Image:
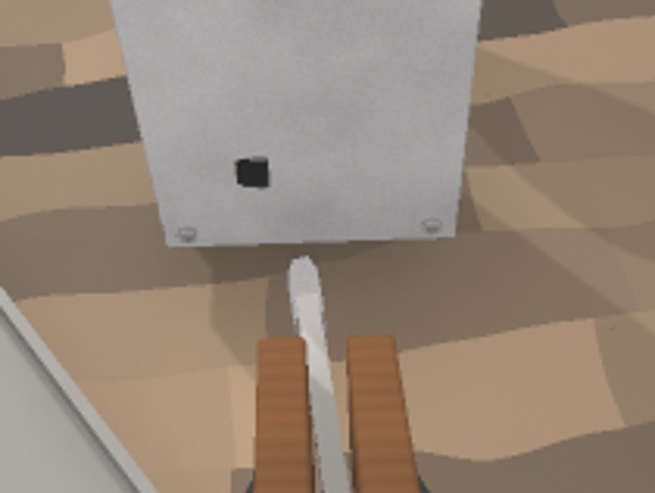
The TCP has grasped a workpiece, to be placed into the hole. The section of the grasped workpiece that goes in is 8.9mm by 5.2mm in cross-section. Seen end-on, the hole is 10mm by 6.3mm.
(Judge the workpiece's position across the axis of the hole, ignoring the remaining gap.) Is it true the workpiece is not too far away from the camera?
Yes
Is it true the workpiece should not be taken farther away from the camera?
No
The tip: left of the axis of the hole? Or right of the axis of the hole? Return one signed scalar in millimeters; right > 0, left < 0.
+8.9
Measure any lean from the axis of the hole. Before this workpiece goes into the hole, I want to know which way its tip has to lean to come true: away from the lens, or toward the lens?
Away from the lens
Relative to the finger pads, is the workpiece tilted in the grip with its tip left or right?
left
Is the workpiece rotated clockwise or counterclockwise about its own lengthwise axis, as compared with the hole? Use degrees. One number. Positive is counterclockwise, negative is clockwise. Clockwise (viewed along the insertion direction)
0
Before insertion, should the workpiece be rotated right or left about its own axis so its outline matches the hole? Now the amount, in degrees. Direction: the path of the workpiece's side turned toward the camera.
0 deg
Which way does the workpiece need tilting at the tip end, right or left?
Right
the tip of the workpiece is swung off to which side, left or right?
left
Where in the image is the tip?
(300, 264)
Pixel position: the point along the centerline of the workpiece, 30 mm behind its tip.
(327, 440)
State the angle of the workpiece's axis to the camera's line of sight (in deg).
63 deg
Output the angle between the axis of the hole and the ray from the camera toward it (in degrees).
50 deg
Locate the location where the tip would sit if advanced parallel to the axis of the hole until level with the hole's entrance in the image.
(295, 150)
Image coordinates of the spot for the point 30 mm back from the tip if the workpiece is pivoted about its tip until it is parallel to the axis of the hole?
(307, 432)
